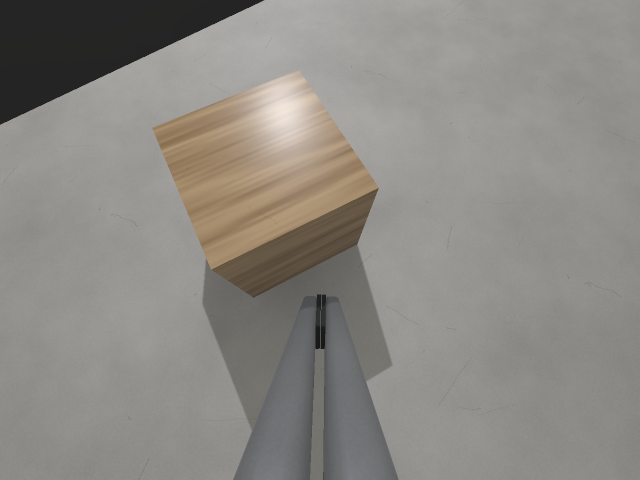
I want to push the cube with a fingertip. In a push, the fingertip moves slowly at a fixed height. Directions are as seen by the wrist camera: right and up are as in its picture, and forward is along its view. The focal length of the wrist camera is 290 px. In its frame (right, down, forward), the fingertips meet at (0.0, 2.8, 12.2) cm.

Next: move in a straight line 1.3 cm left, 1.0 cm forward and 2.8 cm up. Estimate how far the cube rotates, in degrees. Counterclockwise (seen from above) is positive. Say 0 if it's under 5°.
0
